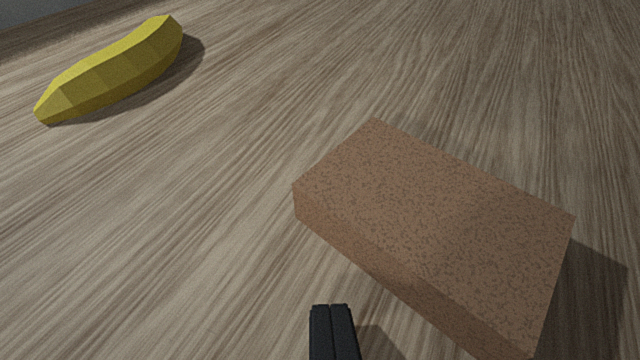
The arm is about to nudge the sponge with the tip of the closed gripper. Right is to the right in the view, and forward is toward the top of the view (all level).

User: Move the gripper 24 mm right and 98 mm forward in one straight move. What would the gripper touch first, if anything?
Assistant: The sponge

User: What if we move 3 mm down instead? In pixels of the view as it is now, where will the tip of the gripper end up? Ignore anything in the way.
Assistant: (329, 319)

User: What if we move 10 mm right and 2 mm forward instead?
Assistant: (353, 311)

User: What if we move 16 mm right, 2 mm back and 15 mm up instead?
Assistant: (377, 311)

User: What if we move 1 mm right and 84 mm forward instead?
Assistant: (328, 163)

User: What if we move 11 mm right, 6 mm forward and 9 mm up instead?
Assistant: (358, 294)
